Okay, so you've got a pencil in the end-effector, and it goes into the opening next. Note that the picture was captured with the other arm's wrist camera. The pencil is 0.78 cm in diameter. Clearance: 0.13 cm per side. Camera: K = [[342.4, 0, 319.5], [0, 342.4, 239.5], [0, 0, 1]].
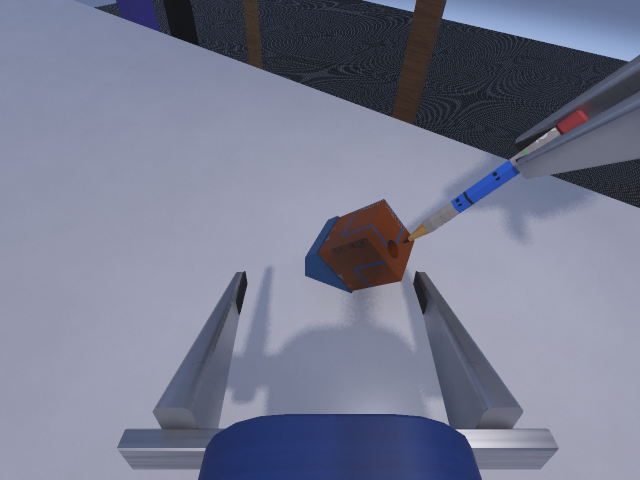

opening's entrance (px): [393, 249]
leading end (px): [403, 243]
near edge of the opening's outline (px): [387, 250]
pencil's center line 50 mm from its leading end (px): [487, 185]
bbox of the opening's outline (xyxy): [387, 240, 398, 258]
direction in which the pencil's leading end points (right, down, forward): [-0.58, 0.51, 0.63]
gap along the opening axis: 7 mm
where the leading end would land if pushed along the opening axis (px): [392, 246]

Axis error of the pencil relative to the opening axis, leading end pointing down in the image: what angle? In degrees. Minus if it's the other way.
+16

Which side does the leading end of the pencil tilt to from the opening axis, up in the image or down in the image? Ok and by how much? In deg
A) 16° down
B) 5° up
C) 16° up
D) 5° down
A
